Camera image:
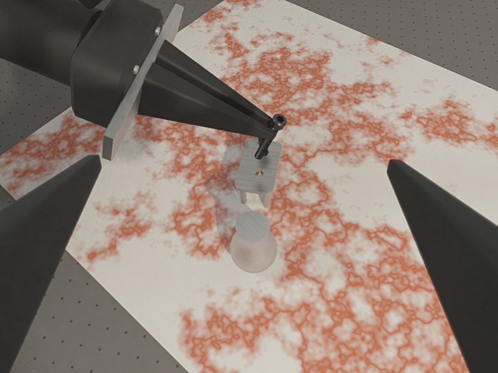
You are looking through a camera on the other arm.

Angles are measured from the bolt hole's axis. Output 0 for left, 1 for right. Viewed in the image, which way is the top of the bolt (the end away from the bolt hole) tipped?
1
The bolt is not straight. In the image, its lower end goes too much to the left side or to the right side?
left
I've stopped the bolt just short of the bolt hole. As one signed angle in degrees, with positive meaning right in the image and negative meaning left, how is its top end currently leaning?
18.3°
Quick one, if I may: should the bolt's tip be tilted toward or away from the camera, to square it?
Toward
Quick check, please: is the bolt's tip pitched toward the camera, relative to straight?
No
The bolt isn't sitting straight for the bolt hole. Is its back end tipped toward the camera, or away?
Toward
